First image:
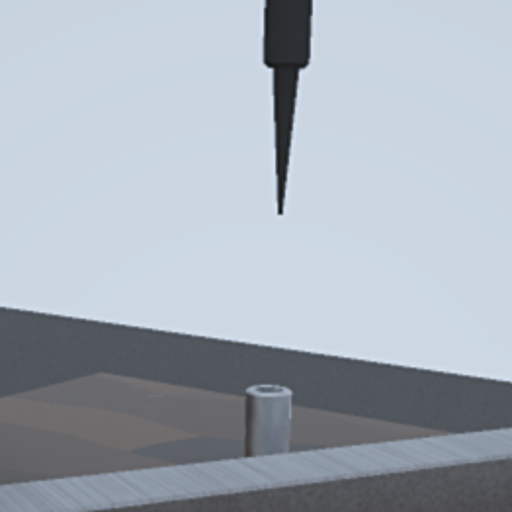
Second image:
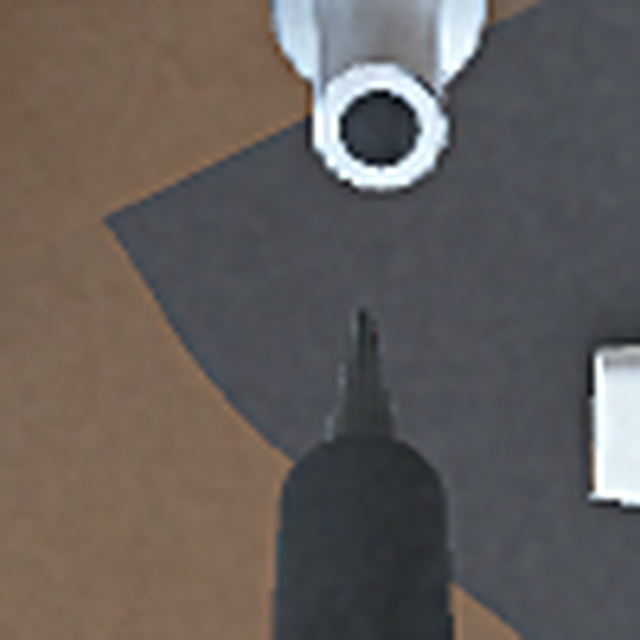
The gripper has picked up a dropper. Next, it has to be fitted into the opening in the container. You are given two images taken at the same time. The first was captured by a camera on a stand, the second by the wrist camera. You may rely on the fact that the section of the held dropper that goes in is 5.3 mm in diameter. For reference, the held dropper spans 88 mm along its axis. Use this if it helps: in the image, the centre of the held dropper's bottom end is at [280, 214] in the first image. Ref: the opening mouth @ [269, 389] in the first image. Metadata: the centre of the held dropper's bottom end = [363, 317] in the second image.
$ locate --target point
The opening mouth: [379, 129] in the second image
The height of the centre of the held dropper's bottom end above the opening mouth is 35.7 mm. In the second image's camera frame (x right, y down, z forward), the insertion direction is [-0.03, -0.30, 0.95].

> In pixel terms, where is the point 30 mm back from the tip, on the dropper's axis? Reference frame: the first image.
[286, 55]
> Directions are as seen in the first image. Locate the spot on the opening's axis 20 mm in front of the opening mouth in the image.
[272, 293]
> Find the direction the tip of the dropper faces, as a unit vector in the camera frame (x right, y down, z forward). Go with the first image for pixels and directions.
[-0.04, 0.96, 0.29]
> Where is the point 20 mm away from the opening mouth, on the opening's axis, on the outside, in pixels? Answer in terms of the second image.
[380, 225]
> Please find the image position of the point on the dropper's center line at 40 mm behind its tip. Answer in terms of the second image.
[362, 604]
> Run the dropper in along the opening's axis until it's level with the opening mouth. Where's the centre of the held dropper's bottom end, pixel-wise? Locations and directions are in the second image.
[364, 133]
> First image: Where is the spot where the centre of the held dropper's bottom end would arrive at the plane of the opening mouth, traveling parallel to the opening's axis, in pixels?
[273, 390]
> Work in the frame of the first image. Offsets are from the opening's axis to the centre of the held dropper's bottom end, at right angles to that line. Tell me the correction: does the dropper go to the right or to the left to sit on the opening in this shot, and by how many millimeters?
To the left, 0.9 millimeters
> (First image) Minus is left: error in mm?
0.9 mm
